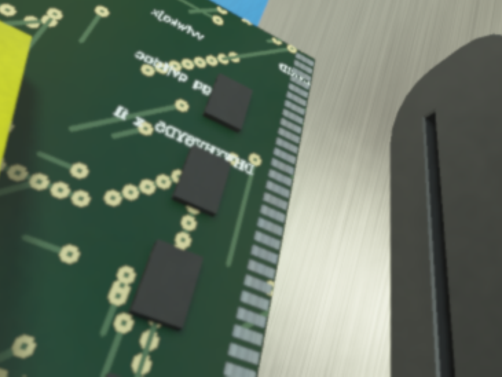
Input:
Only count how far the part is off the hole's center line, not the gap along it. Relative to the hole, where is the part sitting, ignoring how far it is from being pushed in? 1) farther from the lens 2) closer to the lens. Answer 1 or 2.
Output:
1

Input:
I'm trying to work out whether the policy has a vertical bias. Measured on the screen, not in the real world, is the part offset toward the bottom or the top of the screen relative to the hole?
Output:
Top

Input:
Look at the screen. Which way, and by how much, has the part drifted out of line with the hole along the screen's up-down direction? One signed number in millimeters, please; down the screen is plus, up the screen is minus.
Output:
-1.9 mm

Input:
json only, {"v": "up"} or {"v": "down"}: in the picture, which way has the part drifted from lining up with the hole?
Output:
{"v": "up"}

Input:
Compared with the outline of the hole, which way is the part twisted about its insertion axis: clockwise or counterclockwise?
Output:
It's twisted counterclockwise.

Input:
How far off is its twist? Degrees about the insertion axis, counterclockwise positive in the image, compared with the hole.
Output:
+3

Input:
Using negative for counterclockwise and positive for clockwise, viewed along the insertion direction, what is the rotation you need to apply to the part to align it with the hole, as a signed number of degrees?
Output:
+3°

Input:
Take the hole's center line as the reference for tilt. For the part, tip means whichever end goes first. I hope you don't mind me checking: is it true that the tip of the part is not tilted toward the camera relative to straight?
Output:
No

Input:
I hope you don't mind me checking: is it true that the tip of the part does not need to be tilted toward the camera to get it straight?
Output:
Yes

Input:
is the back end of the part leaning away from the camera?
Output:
yes
